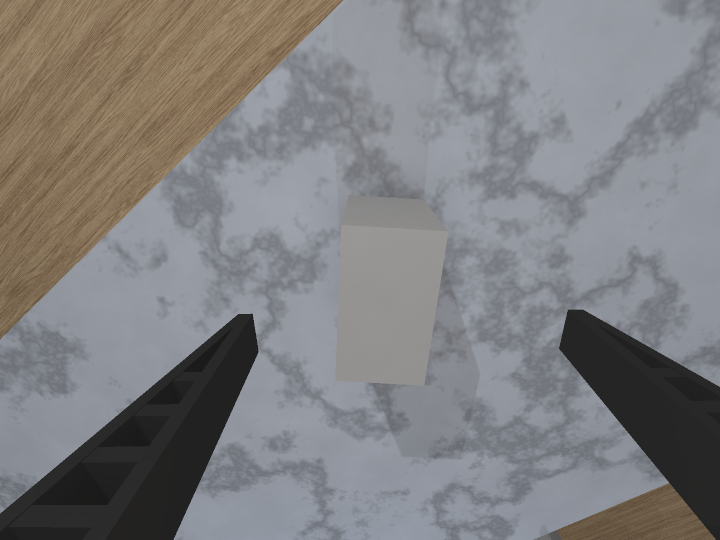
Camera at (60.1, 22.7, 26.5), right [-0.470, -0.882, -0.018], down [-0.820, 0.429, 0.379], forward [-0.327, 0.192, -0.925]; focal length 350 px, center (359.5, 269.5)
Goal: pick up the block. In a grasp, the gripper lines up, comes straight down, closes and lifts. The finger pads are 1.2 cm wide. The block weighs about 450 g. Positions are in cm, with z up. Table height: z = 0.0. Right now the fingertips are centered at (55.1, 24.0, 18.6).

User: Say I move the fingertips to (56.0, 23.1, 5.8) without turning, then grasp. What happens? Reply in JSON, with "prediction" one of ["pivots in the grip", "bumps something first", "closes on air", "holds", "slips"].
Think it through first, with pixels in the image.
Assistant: Open fingertips: (324, 197) and (461, 194)
Their height above the table: 5.8 cm
Way in: clear.
Between the pads: nothing. They close 0.3 cm to the side of it.
Answer: {"prediction": "closes on air"}

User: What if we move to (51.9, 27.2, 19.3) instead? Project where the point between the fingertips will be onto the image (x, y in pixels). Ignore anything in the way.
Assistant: (359, 472)

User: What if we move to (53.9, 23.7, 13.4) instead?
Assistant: (414, 282)

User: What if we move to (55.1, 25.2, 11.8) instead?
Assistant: (367, 260)
